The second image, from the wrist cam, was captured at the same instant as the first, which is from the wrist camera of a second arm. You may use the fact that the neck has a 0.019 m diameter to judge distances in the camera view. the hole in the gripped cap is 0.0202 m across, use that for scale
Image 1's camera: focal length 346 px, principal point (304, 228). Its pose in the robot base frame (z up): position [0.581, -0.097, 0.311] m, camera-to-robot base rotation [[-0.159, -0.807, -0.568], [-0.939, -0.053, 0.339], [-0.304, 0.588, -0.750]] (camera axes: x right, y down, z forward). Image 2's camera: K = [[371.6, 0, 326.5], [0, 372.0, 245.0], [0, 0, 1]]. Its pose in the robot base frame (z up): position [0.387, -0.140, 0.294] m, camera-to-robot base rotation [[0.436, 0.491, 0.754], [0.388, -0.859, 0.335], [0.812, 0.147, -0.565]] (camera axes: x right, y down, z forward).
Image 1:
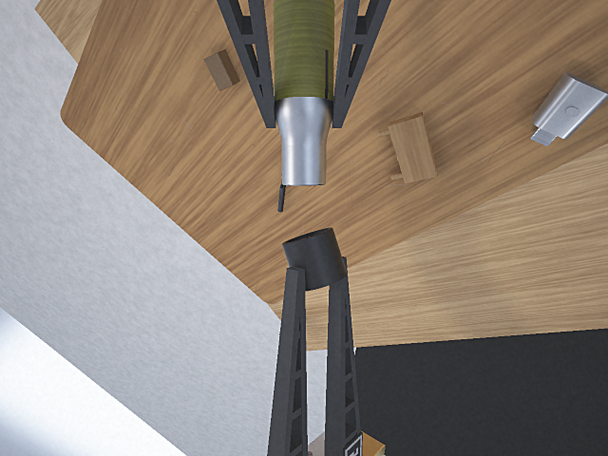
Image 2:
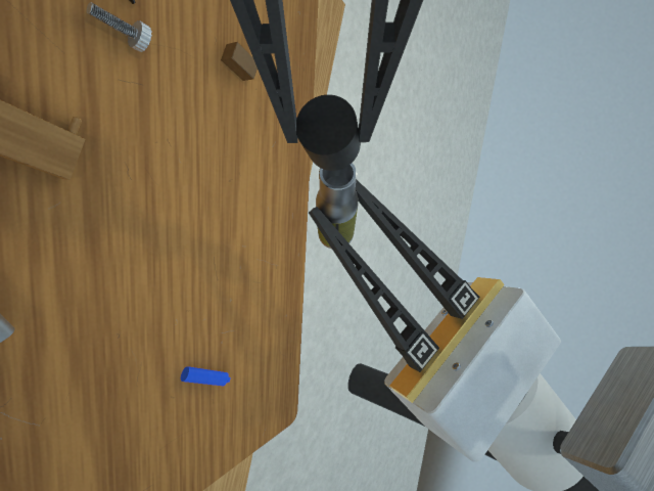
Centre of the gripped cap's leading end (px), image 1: (307, 235)
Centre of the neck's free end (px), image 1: (304, 184)
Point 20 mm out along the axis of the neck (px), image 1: (304, 230)
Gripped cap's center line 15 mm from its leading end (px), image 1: (317, 267)
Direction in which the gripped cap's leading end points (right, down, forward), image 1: [-0.31, -0.95, -0.06]
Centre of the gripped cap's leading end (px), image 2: (333, 144)
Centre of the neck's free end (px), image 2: (337, 172)
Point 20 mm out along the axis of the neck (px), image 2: (338, 148)
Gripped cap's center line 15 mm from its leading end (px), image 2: (328, 131)
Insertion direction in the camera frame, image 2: [0.01, 0.37, 0.93]
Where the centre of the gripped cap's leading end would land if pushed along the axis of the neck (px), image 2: (333, 172)
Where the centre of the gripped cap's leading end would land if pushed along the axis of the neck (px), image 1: (307, 184)

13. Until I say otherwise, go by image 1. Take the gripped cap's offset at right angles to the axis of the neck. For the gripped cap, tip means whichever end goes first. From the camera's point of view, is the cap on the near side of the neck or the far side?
The far side.

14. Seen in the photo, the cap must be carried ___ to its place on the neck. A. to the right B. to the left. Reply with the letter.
B

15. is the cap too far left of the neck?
no

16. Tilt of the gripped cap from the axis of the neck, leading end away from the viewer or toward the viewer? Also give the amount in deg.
5 degrees away

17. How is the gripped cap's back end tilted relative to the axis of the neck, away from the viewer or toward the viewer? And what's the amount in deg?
5 degrees toward

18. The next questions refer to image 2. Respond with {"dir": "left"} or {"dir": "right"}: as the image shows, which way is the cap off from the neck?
{"dir": "left"}

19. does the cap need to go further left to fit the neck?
no
